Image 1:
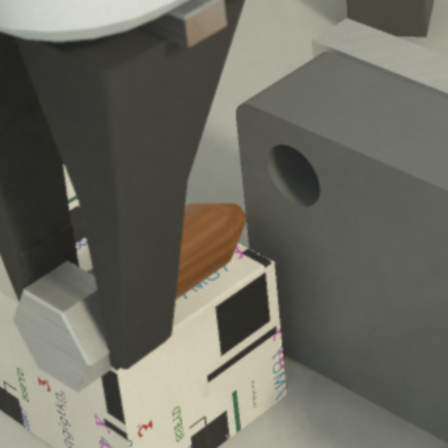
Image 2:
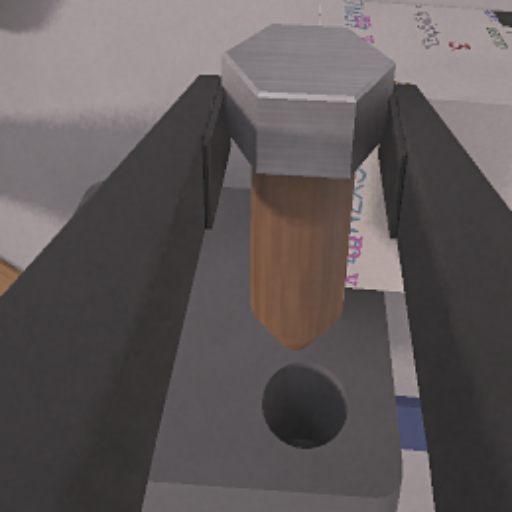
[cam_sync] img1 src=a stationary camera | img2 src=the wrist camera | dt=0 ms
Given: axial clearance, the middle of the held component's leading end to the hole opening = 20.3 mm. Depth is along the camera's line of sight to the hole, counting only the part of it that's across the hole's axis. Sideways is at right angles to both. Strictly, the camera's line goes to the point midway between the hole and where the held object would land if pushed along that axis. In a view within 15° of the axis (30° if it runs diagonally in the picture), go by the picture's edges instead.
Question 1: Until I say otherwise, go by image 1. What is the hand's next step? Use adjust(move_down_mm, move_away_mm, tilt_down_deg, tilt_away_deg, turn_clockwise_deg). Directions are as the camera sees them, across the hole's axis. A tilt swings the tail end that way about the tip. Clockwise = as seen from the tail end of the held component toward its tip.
adjust(0.1, 3.3, 0, 0, 0)

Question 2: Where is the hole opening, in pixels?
(293, 175)

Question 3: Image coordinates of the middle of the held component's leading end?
(237, 213)

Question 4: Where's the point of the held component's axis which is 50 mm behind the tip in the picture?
(60, 335)

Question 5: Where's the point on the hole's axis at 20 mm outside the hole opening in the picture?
(231, 218)

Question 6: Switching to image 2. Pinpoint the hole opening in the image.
(304, 402)

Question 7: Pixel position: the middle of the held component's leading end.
(295, 335)

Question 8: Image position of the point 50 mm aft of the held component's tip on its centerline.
(307, 73)

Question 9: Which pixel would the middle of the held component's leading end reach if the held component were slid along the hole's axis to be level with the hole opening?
(291, 415)

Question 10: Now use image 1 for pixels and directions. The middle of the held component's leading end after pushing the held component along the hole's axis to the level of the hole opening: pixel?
(300, 170)
